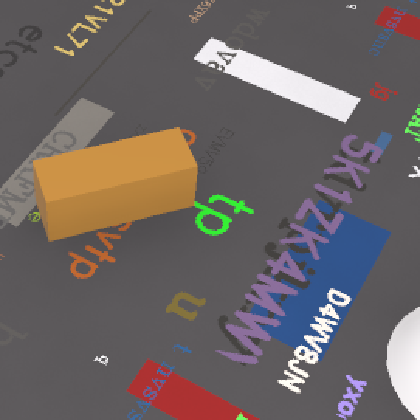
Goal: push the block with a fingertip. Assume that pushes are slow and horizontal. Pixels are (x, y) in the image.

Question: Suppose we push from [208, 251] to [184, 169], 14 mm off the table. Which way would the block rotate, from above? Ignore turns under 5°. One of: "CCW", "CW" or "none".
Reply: CCW
